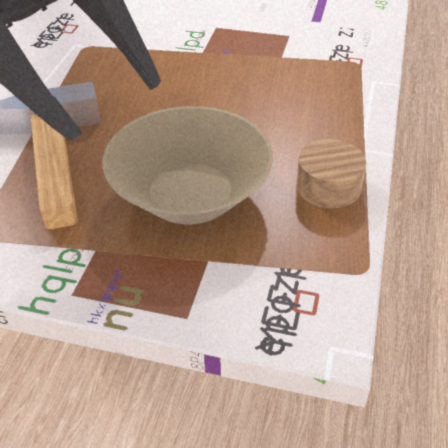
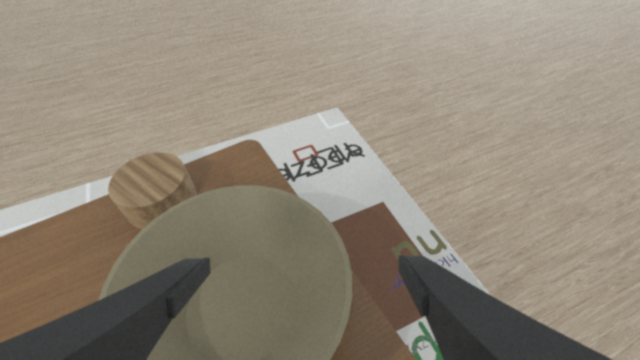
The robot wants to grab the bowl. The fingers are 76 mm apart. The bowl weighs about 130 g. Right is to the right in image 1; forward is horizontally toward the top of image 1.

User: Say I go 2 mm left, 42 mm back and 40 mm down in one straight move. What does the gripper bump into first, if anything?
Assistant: Nothing
